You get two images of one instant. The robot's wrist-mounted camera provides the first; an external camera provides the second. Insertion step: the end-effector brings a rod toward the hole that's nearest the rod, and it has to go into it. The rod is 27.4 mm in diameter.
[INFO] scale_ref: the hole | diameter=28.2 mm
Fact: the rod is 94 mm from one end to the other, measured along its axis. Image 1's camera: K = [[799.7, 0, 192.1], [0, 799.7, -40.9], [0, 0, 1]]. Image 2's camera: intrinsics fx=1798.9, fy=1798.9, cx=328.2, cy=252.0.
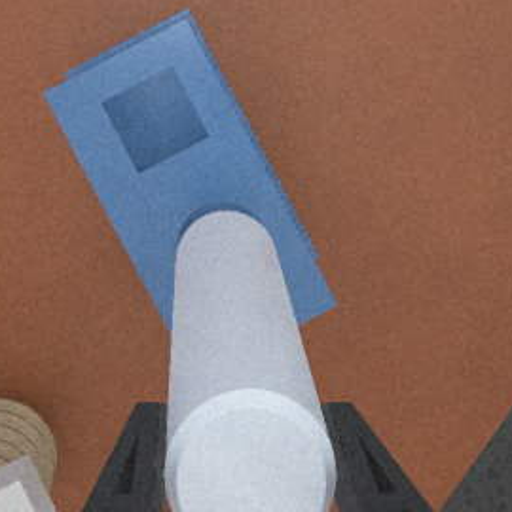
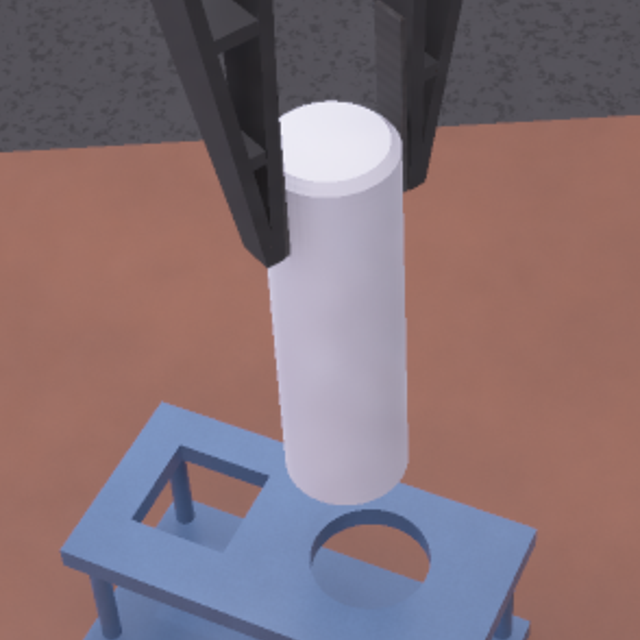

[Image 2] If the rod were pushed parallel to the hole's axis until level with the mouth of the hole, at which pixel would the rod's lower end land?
(351, 537)
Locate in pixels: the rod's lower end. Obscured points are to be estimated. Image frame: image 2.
(347, 462)
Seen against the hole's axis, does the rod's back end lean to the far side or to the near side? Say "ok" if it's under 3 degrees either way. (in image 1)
ok
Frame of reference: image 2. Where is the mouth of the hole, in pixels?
(370, 557)
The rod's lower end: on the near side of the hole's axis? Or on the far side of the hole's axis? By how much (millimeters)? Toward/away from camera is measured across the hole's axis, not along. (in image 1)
7.3 mm to the near side
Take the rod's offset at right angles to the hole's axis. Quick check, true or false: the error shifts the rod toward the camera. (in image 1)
True
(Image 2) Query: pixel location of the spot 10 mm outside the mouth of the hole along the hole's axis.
(368, 532)
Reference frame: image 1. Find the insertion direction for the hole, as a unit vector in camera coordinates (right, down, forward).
[0.01, -0.02, 1.00]
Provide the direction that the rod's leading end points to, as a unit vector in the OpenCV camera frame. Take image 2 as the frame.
[0.04, 0.72, 0.69]
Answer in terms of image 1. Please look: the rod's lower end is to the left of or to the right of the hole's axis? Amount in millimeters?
0.8 mm right
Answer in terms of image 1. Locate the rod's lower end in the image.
(226, 258)
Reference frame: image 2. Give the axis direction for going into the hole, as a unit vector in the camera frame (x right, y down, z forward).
[0.04, 0.71, 0.70]
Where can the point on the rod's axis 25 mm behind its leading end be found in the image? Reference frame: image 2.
(342, 387)
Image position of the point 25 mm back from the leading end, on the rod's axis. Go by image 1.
(230, 297)
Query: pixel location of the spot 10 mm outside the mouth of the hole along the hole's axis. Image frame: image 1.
(223, 259)
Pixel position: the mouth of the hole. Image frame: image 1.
(222, 246)
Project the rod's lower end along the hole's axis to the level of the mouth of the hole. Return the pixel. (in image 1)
(223, 223)
